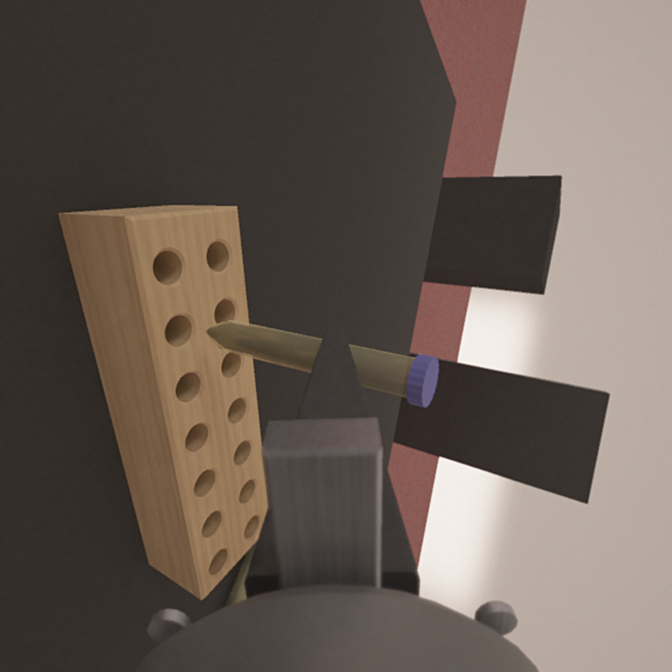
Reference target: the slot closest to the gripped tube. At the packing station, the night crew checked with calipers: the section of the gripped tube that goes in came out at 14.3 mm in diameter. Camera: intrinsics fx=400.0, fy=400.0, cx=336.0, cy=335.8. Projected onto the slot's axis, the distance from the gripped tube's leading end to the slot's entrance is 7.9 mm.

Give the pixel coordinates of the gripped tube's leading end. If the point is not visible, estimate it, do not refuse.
[208, 330]

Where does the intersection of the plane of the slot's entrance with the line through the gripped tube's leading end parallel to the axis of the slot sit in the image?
[196, 328]

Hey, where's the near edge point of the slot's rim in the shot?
[167, 328]

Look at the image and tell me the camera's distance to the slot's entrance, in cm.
20.0 cm

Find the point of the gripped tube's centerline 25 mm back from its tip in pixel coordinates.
[247, 340]

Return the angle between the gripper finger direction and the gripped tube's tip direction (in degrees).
59.5

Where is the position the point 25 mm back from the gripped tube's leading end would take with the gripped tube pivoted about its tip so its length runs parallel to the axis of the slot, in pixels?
[247, 340]

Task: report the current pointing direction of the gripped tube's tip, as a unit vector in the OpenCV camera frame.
[-0.86, -0.17, 0.48]

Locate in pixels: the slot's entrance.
[180, 331]

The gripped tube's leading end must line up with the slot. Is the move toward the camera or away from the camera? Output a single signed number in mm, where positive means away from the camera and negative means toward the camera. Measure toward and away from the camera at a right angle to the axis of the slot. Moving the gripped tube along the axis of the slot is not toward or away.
-9

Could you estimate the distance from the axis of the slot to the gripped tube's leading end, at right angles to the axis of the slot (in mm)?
9
